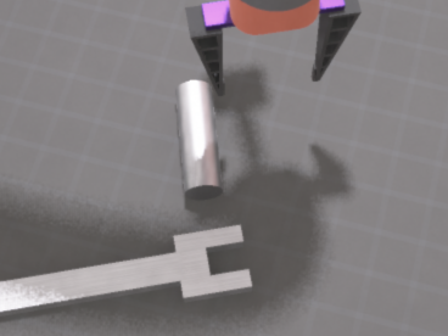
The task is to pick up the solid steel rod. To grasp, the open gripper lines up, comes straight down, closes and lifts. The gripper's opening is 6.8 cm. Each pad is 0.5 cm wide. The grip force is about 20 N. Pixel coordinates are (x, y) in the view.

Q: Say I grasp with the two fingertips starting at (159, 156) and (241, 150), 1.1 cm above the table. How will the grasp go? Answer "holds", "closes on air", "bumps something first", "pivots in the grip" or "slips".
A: holds
